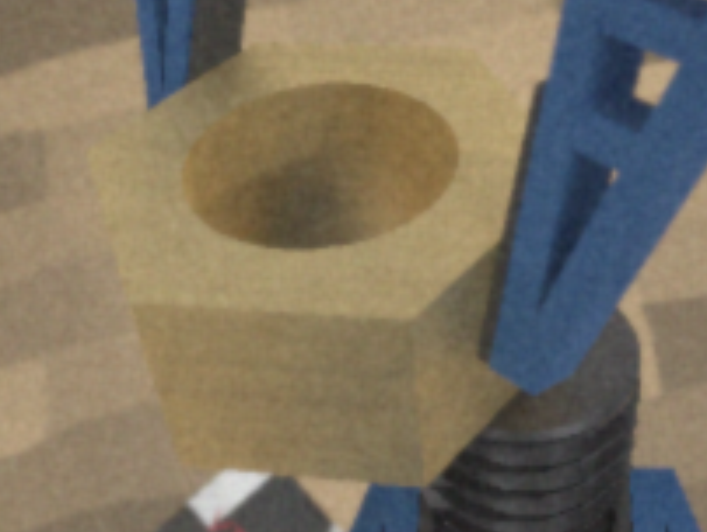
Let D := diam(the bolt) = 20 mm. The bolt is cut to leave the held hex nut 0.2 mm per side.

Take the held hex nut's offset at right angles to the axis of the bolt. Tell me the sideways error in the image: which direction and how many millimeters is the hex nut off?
Left, 15 mm
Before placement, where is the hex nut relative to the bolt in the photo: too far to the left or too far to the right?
It's too far to the left.
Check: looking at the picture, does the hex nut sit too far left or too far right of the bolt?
Too far left
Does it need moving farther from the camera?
No.
